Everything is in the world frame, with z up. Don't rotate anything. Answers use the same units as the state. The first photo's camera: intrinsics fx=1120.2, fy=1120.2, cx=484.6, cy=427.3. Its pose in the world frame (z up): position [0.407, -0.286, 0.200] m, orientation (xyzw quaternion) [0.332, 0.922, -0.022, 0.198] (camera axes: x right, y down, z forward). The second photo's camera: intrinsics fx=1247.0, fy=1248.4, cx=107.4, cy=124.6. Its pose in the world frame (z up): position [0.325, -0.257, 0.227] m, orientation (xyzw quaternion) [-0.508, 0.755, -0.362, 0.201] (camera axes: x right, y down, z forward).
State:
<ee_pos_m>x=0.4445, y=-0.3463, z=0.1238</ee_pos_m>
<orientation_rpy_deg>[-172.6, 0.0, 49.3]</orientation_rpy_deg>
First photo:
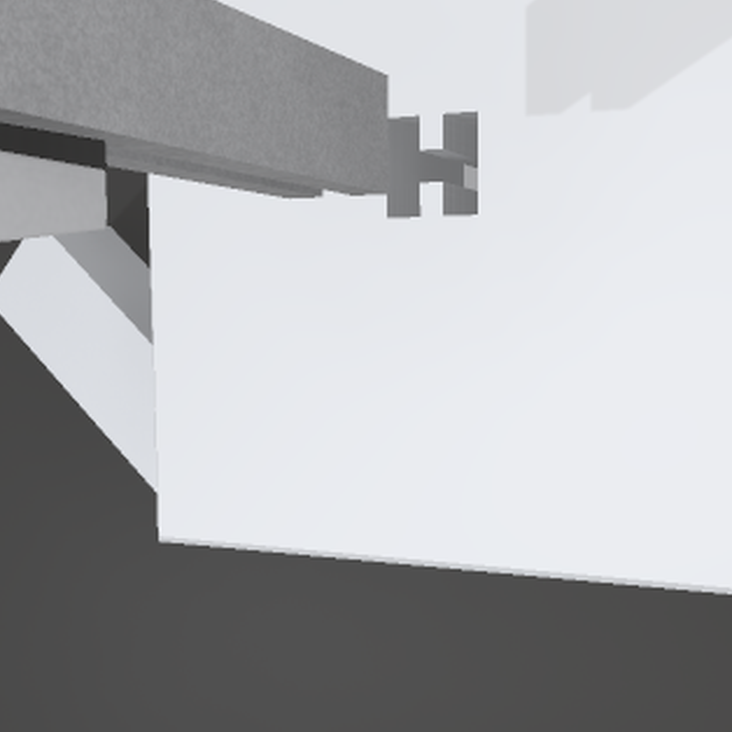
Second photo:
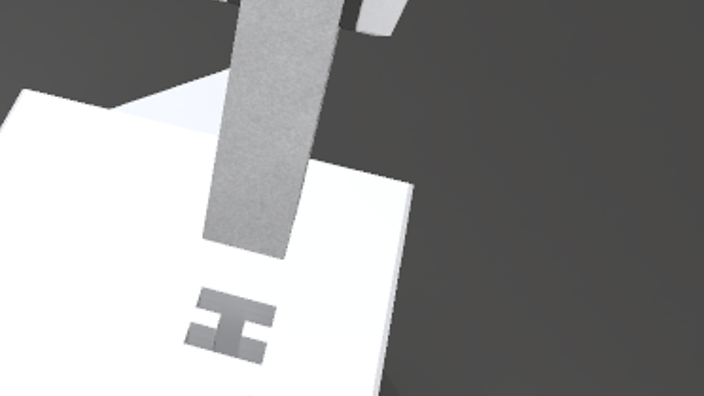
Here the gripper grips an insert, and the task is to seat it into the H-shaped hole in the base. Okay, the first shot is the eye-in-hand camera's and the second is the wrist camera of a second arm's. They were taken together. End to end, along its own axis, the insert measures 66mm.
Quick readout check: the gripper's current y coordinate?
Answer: -0.3463
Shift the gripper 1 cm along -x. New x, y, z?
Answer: x=0.4345, y=-0.3463, z=0.1238
